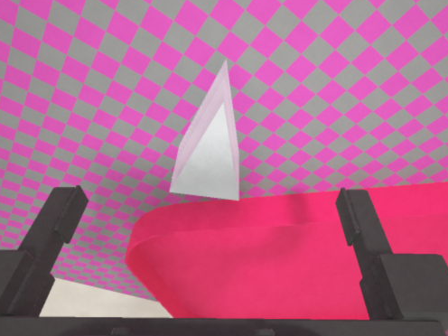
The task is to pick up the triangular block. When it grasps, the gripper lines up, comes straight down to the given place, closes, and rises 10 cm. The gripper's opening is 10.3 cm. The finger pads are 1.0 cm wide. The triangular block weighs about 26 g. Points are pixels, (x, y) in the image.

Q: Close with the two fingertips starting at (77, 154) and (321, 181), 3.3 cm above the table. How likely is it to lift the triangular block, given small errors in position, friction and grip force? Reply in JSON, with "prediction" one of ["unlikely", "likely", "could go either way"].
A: {"prediction": "could go either way"}
